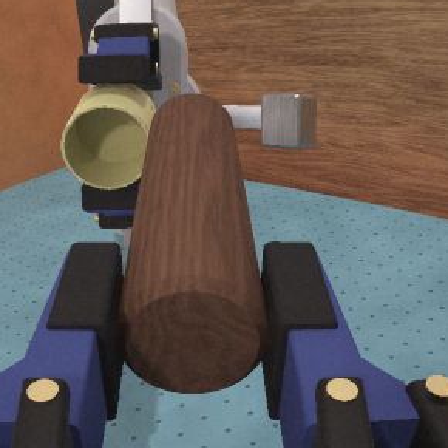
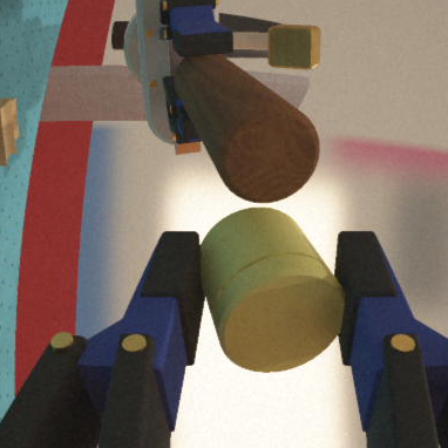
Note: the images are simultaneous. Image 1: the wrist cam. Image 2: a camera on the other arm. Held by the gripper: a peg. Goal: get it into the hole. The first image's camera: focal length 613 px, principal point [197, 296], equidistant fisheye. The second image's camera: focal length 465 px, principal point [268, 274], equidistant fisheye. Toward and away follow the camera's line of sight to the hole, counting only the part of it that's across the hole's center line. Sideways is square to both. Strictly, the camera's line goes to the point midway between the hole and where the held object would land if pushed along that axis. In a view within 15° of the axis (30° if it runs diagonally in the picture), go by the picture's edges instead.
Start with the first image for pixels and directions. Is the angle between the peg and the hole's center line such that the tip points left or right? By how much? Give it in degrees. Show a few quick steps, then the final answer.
Tip at [191, 131]
50 mm back along its center line: [192, 195]
If it were straight, that would be at [192, 195]
The difference has a component of 0.0 px left
At about 3.75 px/mm, that's 0.0 / 3.75 = 0.0 mm
Its rear end leans asin(0.0 / 50) = 0° that way
Answer: 0°
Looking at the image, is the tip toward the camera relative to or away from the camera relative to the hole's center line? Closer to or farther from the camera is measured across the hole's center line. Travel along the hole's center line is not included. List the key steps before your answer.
The first image: tip at [191, 131], hole at [106, 148]
The second image: tip at [272, 158], hole at [252, 256]
Let g be the gap along the axis, d the offset away from the first image's camera, and s the offset to the right in the first image
s ≈ 27.7 mm
In the first image it looks -14.7 mm out along the axis: 0.39 g + 0.91 d - 0.15 s = -14.7
In the second image it looks 20.8 mm out along the axis: 0.59 g + 0.13 d + 0.8 s = 20.8
Solving: g = 0.3 mm, d = -11.7 mm
Answer: toward
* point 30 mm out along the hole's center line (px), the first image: [94, 184]
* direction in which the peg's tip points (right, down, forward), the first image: [-0.01, -0.58, 0.82]
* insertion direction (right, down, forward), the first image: [-0.01, -0.58, 0.82]
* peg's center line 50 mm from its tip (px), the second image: [230, 109]
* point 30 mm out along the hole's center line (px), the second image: [229, 210]
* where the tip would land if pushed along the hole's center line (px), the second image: [272, 158]
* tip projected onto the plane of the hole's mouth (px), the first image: [191, 131]
